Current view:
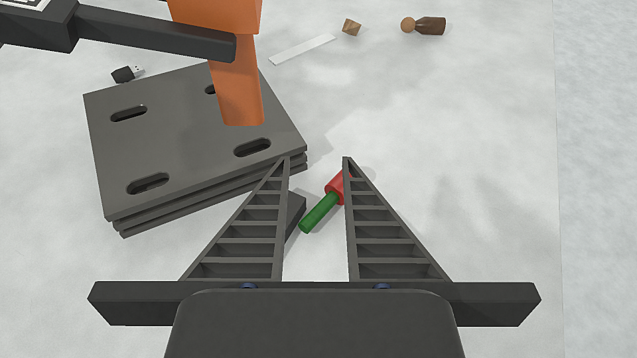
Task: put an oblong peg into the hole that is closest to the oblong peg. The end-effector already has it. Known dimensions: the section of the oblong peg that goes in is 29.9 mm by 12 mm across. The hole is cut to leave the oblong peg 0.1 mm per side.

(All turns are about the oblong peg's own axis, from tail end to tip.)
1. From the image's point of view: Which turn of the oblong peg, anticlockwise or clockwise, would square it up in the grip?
Anticlockwise

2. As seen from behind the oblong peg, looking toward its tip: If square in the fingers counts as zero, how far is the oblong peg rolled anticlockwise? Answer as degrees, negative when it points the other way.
-6
